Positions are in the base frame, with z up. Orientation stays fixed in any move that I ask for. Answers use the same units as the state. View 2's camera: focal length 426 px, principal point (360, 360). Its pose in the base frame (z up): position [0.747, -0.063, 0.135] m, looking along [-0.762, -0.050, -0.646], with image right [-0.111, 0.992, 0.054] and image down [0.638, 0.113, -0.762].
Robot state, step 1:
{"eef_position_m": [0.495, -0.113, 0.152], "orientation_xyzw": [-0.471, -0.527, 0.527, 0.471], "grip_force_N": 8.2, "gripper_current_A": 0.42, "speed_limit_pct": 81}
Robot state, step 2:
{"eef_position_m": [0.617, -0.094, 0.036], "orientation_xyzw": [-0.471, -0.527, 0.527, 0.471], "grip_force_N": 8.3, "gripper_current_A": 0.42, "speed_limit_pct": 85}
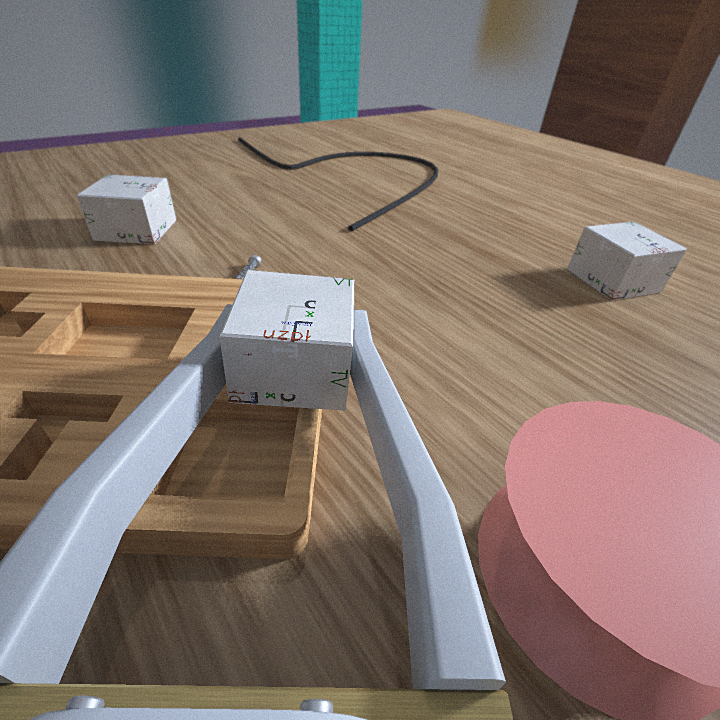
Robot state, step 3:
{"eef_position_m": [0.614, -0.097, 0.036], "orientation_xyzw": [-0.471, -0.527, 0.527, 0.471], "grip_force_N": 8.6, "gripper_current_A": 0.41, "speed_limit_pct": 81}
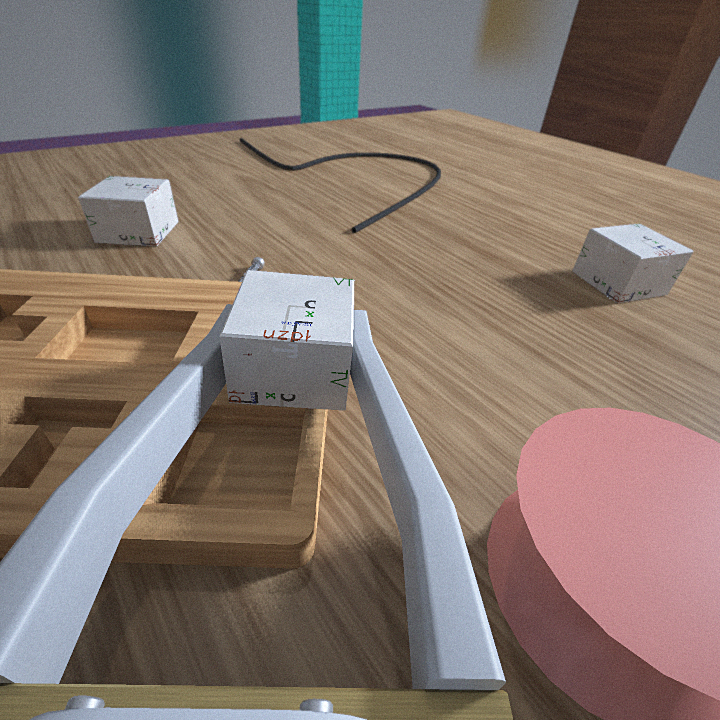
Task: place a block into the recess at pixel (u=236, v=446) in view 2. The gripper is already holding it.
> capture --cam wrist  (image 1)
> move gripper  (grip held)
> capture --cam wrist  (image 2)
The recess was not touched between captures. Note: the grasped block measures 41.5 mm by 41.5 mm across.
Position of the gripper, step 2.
[0.617, -0.094, 0.036]

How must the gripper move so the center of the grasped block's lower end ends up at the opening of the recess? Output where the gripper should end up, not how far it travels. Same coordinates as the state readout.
[0.649, -0.109, 0.030]

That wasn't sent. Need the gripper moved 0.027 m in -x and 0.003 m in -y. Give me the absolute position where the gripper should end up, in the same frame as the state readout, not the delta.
[0.587, -0.100, 0.036]
